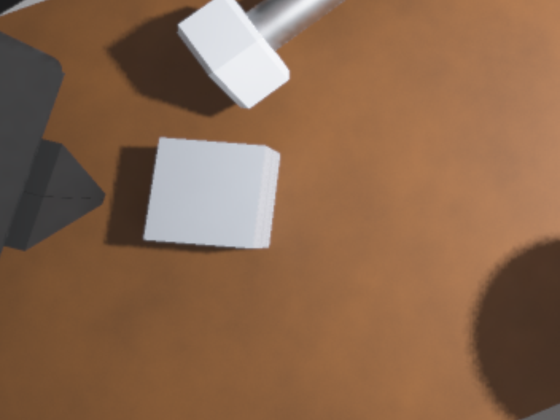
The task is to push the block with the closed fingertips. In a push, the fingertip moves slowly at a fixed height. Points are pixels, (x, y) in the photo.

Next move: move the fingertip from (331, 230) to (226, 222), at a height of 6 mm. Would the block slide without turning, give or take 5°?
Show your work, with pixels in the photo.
In the photo, it goes mostly left.
The center of mass is at (216, 194). Projected to the push's height, it's at (221, 195).
The push's line passes below the center of mass.
Pushing left, below the center of mass, turns it clockwise.
Answer: No
